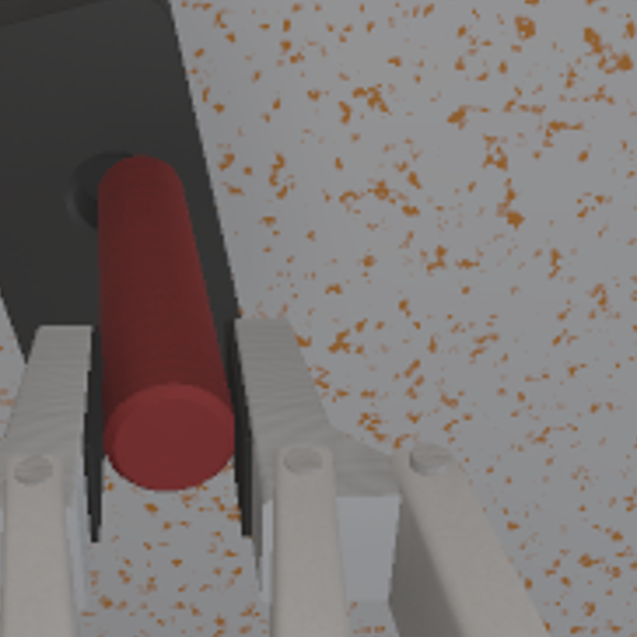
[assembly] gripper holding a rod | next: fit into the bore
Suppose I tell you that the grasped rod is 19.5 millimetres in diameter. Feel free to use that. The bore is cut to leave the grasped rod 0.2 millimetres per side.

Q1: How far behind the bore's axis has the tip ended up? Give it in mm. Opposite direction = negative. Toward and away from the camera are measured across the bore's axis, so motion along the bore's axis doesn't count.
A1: -5.0

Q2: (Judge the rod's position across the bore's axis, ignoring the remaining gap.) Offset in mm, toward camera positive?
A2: 5.0 mm

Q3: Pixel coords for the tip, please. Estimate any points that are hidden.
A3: [140, 194]

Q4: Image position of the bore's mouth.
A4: [115, 198]

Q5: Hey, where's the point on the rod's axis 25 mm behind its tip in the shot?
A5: [146, 242]

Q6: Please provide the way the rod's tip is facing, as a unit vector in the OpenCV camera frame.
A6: [-0.06, -0.49, 0.87]

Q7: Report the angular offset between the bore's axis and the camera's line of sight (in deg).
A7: 24

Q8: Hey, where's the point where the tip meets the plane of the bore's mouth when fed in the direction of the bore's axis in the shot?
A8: [139, 178]

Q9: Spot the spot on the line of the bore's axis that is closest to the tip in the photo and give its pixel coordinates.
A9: [114, 214]
